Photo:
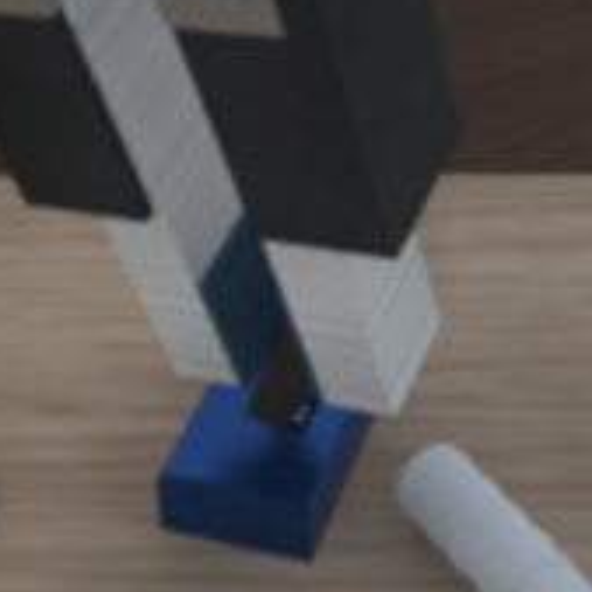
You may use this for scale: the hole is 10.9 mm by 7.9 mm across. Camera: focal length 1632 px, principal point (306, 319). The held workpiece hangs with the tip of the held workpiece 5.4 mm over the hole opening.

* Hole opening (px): (292, 411)
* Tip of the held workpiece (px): (274, 410)
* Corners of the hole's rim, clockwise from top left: (280, 387), (322, 395), (303, 435), (260, 426)
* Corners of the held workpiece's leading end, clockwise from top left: (269, 384), (305, 406), (279, 436), (242, 413)
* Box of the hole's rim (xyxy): [260, 387, 322, 435]
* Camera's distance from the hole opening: 28.9 cm
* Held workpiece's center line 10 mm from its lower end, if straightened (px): (272, 365)
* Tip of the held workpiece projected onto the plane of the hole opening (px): (275, 433)
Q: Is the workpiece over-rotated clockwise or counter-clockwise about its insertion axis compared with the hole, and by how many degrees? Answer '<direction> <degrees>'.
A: clockwise 8
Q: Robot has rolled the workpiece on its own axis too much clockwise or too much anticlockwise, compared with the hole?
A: clockwise
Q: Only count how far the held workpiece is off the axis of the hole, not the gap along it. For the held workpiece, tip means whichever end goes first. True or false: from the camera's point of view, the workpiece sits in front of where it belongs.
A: True
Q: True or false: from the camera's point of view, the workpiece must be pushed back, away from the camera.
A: True
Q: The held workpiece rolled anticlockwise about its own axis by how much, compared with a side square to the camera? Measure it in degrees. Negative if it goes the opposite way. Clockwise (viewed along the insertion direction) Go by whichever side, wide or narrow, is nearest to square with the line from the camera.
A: -11
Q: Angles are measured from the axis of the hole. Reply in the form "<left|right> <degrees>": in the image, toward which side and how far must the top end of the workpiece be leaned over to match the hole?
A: left 20
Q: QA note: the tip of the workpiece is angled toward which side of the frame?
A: Left
